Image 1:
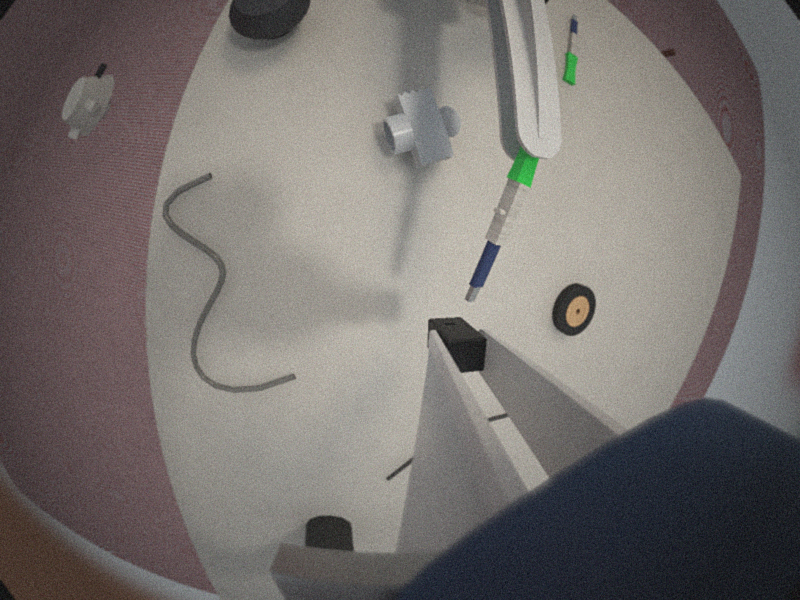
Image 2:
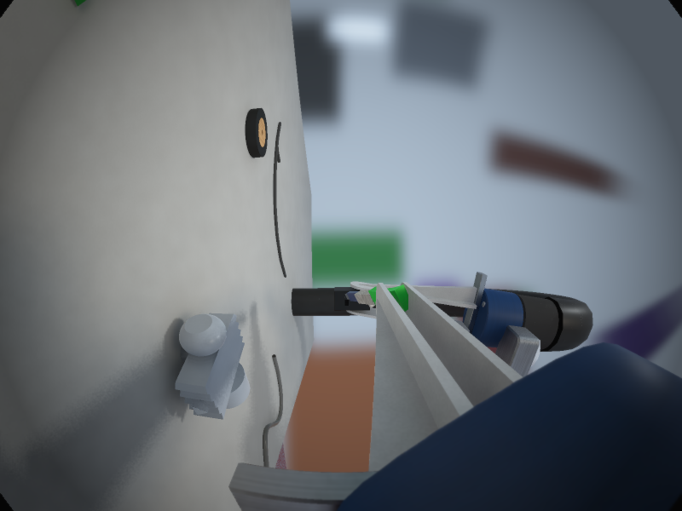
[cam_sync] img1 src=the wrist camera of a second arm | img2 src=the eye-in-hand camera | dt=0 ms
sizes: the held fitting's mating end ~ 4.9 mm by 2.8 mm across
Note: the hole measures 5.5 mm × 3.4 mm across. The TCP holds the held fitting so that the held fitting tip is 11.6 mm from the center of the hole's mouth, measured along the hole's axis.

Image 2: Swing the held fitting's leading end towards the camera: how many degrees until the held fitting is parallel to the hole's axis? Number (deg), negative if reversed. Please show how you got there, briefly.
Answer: Leading end at (347, 296)
50 mm back along its center line: (370, 297)
If it were straight, that would be at (348, 316)
The difference has a component of 16.4 px nearer to the camera
At about 1.45 px/mm, that's 16.4 / 1.45 = 11.3 mm
Its rear end leans asin(11.3 / 50) = 13° that way, so its leading end points further from the camera
=> 13
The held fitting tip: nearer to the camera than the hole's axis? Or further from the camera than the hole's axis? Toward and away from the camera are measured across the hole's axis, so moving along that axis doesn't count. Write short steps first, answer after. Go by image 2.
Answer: Image 2: leading end at (347, 296), hole at (346, 302)
Image 1: leading end at (469, 300), hole at (449, 323)
Let g be the gap along the axis, d the offset away from image 2's camera, and s the offset to the right in image 2
s ≈ 1.0 mm
In image 2 it looks -5.5 mm out along the axis: 0.29 g + 0.96 d - 0.01 s = -5.5
In image 1 it looks 11.9 mm out along the axis: 0.95 g - 0.12 d - 0.29 s = 11.9
Solving: g = 11.7 mm, d = -9.2 mm
=> nearer
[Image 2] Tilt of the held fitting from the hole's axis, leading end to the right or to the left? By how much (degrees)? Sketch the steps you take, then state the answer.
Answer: Leading end at (347, 296)
50 mm back along its center line: (370, 297)
If it were straight, that would be at (348, 316)
The difference has a component of 22.6 px to the right
At about 1.54 px/mm, that's 22.6 / 1.54 = 14.7 mm
Its rear end leans asin(14.7 / 50) = 17° that way, so its leading end points to the left
=> left, 17 degrees
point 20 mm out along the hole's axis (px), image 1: (451, 283)
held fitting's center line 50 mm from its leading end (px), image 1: (510, 203)
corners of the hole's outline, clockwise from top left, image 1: (443, 323), (453, 322), (456, 324), (445, 325)
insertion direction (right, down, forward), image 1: [-0.01, 0.97, 0.24]
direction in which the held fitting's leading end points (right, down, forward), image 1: [-0.29, 0.84, 0.45]
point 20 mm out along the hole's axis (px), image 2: (347, 309)
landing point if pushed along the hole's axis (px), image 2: (347, 292)
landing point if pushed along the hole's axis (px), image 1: (467, 323)
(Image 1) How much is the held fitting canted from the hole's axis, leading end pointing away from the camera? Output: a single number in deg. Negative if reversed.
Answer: 11
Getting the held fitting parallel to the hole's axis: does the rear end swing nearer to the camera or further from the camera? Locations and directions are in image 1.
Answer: further
